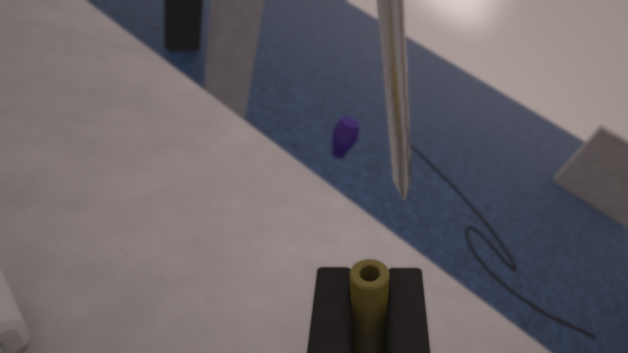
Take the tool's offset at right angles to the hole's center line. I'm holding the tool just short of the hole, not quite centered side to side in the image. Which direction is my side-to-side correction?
Leftward.

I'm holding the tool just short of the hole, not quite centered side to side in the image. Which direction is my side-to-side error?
Rightward.

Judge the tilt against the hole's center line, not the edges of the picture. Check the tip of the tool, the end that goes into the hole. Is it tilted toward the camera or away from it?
Away from it

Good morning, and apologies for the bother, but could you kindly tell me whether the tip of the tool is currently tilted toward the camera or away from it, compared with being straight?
Away

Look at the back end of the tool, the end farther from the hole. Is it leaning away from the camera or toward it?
Toward it

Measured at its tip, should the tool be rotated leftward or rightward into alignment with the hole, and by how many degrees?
Leftward, 7°

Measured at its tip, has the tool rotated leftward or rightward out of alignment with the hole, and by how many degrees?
Rightward, 7°

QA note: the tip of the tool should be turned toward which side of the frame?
Left

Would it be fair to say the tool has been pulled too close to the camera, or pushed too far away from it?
pulled

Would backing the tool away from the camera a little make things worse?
No

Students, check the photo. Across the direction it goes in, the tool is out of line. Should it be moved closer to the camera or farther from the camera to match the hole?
Farther
